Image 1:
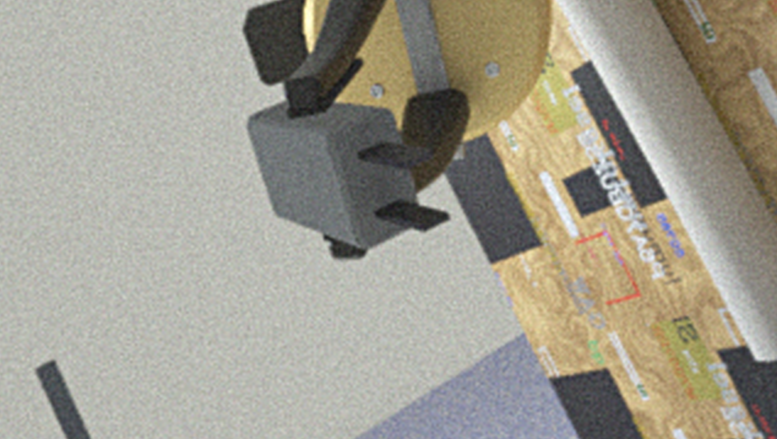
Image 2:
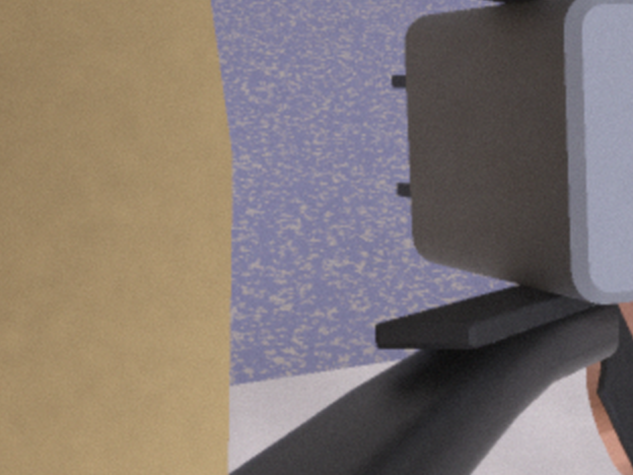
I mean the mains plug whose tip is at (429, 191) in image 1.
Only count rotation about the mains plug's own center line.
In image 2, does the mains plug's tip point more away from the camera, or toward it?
Away
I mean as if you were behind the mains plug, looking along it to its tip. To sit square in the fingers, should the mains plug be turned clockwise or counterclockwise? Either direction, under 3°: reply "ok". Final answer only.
ok
